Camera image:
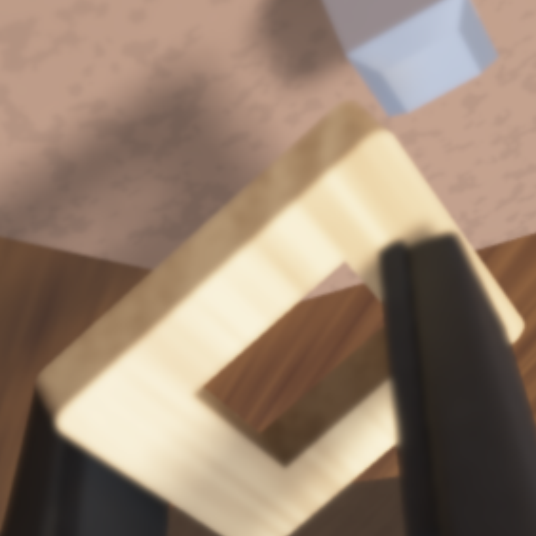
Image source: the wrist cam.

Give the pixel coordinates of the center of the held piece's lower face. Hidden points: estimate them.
(285, 335)
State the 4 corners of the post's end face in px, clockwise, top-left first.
(381, 72), (458, 30), (481, 73), (408, 112)
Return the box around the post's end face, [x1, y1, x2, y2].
[381, 30, 481, 112]
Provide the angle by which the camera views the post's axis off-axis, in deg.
55
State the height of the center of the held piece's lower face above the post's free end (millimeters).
14.6
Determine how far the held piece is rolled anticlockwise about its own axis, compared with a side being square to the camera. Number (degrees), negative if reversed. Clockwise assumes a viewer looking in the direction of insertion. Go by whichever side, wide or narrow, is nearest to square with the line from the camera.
+5
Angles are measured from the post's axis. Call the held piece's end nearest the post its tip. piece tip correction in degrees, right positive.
16
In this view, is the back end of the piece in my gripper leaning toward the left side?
No
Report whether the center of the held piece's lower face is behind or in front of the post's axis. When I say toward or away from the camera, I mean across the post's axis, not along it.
behind
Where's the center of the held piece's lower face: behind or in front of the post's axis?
behind
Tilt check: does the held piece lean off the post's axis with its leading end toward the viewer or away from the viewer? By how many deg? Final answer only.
12° away
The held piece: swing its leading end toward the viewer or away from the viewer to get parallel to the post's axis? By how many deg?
12° toward
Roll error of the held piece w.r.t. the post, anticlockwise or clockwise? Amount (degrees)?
0°
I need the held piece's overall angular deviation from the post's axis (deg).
20
